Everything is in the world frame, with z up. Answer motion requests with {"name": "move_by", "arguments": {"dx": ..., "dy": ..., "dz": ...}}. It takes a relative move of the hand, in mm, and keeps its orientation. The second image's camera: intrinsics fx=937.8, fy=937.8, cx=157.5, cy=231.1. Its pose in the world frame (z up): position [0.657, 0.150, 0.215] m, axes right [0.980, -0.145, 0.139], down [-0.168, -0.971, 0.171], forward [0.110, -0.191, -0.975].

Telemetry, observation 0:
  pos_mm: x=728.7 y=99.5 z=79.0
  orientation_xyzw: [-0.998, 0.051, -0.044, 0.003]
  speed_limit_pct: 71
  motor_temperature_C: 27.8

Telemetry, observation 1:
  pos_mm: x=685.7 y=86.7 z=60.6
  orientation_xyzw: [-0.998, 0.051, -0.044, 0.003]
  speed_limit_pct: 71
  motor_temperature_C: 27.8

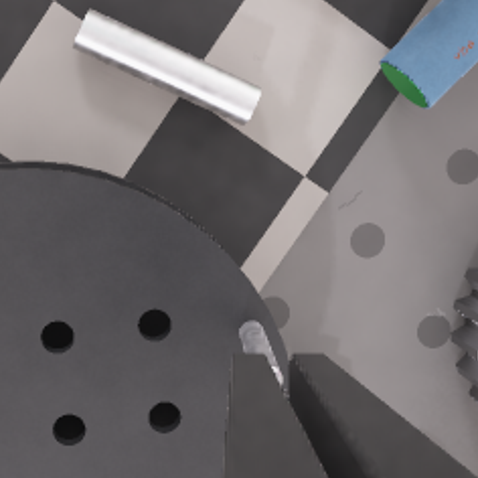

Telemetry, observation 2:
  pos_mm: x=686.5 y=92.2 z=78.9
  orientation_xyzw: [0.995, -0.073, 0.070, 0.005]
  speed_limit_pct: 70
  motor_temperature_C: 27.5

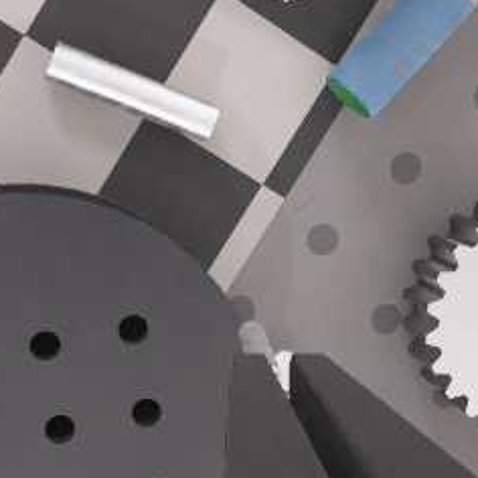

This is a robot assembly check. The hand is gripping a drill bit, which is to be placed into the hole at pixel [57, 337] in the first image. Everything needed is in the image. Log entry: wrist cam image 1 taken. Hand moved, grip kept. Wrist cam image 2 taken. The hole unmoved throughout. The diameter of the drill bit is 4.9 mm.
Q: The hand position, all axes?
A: x=686.5 y=92.2 z=78.9
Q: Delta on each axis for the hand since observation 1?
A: x=0.8 y=5.5 z=18.3
